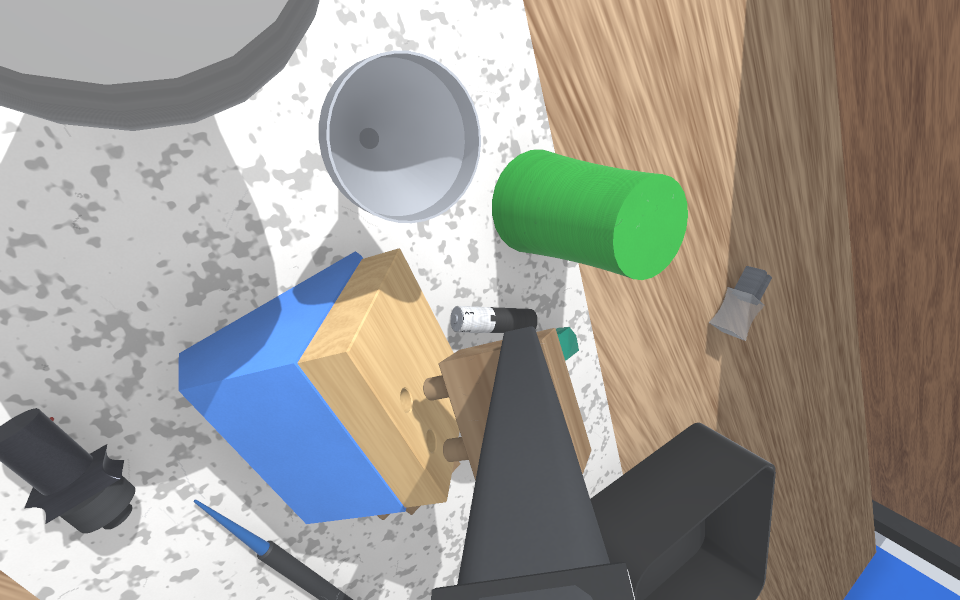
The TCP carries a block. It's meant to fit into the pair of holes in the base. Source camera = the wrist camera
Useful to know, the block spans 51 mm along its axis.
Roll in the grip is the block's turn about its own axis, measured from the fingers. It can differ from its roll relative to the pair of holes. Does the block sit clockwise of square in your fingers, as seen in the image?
Yes

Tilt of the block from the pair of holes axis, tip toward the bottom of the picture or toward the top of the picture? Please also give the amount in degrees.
up, 1°

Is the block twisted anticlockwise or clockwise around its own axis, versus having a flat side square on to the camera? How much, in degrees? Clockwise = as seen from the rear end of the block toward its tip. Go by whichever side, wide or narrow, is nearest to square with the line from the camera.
anticlockwise, 18°

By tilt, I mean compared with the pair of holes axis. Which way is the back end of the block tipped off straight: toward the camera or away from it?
The back end is tipped toward the camera.

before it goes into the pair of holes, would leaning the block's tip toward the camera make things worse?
no

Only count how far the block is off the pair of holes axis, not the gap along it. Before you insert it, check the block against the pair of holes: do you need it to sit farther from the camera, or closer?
Farther

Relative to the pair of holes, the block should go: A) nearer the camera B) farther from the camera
B

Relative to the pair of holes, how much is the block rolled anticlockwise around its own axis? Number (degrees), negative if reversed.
-27

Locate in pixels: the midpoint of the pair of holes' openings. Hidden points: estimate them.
(419, 421)

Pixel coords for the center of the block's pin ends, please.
(438, 420)

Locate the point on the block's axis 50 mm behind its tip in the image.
(567, 398)

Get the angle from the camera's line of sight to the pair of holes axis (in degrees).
64°

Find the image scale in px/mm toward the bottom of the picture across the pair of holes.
2.6

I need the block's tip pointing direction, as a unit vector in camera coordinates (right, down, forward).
[-0.88, 0.24, 0.40]

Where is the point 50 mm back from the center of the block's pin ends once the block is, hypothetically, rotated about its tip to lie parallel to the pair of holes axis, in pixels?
(571, 396)

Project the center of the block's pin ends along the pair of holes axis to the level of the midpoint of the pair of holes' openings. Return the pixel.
(409, 425)
